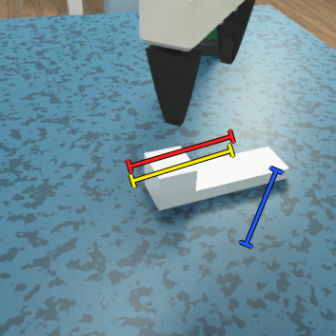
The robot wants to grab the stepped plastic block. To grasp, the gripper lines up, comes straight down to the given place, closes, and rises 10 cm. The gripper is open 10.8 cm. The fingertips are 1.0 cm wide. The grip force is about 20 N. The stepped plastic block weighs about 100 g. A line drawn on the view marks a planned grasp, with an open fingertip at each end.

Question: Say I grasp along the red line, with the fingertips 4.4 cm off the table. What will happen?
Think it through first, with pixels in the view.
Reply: Open fingertips: [129, 166] and [231, 136]
Way in: clear.
Between the pads: nothing. They close 0.7 cm short of it.
Answer: The fingers miss it, and close on air.
